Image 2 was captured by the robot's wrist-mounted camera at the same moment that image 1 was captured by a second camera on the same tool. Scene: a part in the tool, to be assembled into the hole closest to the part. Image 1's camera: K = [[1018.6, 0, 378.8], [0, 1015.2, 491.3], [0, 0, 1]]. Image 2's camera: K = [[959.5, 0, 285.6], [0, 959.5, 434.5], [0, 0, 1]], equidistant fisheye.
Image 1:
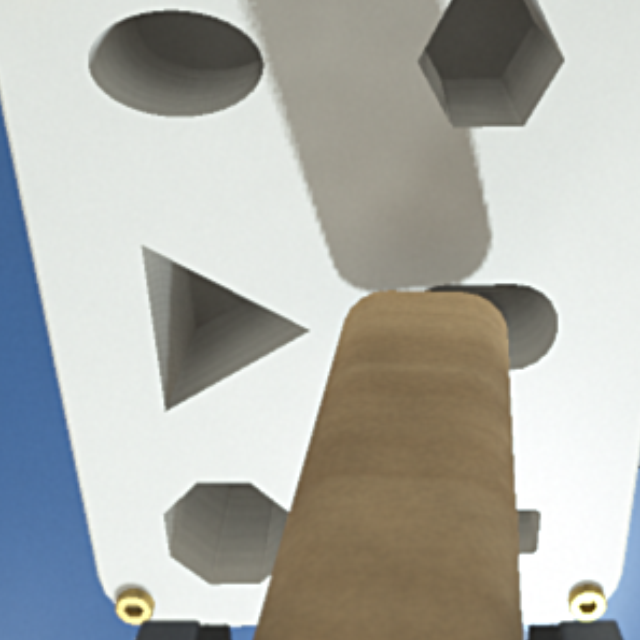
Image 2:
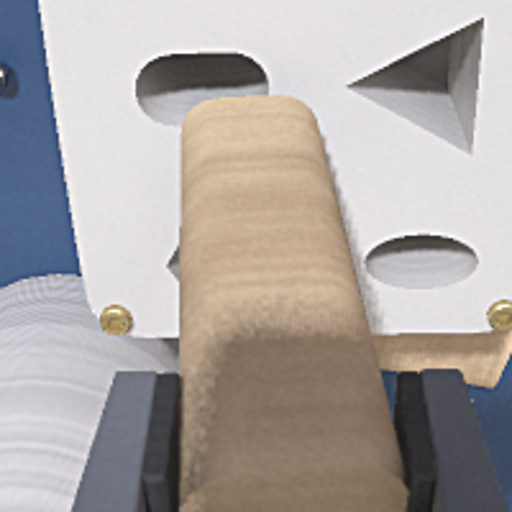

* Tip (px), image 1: (424, 337)
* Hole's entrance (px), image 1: (479, 328)
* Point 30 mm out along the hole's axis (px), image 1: (500, 436)
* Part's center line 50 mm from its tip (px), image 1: (398, 568)
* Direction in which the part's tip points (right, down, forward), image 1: [0.08, -0.54, 0.84]
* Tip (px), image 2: (249, 132)
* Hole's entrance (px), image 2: (201, 89)
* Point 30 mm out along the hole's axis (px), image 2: (186, 175)
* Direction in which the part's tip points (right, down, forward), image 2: [-0.08, -0.70, 0.71]
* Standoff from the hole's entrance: 10.0 mm
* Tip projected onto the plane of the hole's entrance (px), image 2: (251, 106)
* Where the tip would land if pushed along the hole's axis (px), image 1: (421, 306)
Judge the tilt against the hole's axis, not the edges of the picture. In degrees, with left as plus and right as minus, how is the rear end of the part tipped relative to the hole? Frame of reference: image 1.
+5°
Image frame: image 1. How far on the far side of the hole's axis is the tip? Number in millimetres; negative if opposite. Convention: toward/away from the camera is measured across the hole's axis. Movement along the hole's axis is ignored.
-4.6
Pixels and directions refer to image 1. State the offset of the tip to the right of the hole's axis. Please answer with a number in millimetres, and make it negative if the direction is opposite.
-7.4
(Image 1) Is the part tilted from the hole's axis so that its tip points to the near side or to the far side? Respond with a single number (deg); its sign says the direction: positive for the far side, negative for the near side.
1
